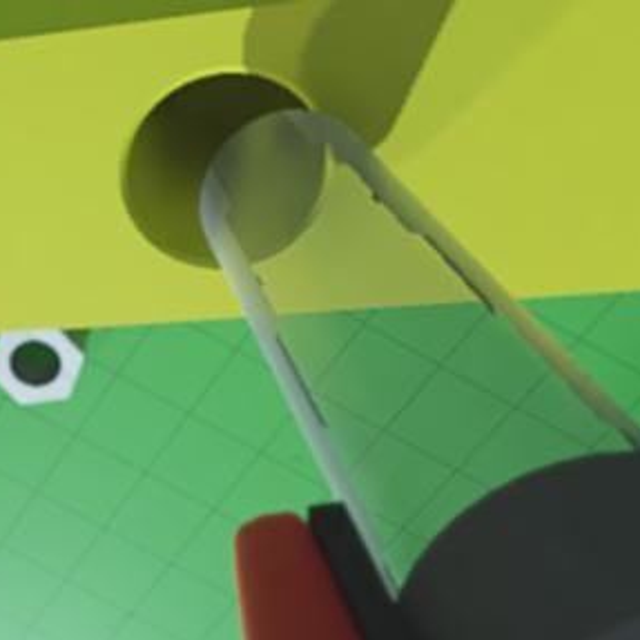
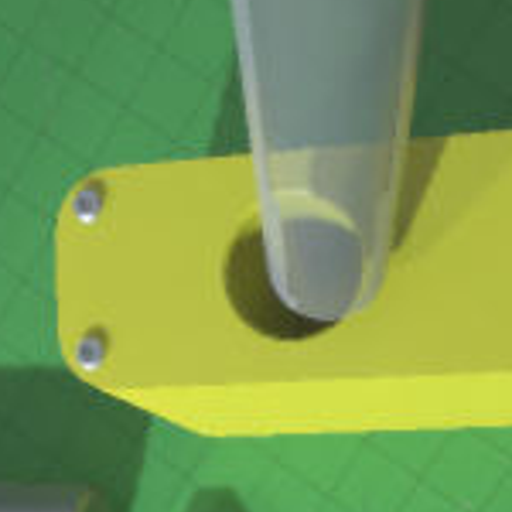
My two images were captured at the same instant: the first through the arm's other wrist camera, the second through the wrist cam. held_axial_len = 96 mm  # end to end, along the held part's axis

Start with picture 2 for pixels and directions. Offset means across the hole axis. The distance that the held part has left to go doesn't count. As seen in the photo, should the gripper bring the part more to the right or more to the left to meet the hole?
It should bring it more to the left.
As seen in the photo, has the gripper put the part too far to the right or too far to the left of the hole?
It has put it too far to the right.
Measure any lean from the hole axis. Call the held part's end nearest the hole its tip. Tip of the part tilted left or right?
Left
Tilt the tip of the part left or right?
Right
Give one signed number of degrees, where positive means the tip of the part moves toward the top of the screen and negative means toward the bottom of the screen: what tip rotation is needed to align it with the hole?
5
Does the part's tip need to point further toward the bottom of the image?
No
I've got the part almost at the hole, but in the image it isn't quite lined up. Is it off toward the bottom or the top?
bottom
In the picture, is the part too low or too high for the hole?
It's too low in the picture.
